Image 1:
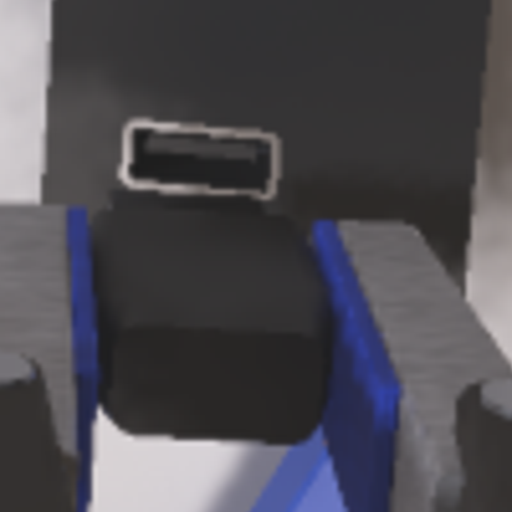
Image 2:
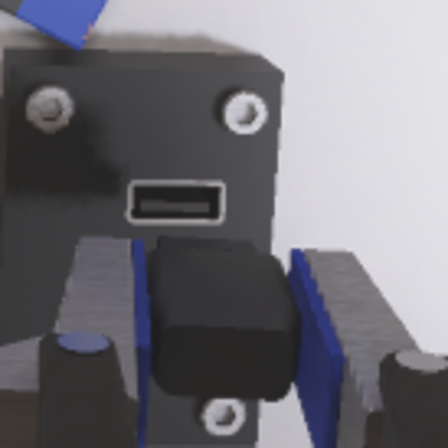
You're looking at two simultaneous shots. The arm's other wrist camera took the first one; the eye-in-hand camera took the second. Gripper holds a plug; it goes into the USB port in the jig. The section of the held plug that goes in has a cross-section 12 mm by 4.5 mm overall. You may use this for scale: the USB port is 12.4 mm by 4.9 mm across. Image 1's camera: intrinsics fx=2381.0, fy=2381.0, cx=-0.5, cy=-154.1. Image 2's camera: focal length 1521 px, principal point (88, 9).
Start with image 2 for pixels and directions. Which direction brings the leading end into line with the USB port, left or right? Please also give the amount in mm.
0 mm

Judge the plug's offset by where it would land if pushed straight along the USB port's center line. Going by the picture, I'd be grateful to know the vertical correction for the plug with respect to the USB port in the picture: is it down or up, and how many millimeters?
Up, 1 mm

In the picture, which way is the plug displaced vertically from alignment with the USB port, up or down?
Down

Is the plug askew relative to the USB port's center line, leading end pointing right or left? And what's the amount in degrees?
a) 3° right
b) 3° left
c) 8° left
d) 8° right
d

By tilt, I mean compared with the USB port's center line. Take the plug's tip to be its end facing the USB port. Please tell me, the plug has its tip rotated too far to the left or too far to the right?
Too far to the right.

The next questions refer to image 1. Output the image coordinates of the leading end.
(183, 218)

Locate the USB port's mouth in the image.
(200, 160)

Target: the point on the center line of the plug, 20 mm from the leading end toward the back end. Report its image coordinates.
(200, 306)

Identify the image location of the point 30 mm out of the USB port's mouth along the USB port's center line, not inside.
(171, 274)

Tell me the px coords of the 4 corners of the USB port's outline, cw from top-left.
(131, 126), (272, 140), (268, 193), (128, 180)

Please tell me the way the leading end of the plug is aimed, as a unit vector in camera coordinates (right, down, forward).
[0.01, -0.16, 0.99]

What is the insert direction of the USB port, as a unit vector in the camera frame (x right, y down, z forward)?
[0.15, -0.16, 0.98]

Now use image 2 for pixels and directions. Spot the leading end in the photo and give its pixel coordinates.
(204, 255)

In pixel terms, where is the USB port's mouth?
(176, 202)

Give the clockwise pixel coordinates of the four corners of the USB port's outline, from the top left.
(133, 184), (221, 185), (219, 219), (131, 218)

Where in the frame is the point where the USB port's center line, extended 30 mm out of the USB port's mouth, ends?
(222, 272)

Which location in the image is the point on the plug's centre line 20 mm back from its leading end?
(216, 311)

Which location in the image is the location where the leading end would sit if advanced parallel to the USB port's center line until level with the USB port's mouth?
(175, 210)

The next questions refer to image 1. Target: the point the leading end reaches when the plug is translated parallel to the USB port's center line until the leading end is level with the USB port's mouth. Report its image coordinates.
(201, 148)

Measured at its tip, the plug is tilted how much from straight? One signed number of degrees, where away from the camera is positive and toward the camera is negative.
+2°

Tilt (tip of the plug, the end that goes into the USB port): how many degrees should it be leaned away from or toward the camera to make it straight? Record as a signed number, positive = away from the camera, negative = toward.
-2°

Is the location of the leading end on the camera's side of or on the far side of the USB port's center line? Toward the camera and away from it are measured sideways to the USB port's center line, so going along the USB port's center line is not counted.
Camera's side

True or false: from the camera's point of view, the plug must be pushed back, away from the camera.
True
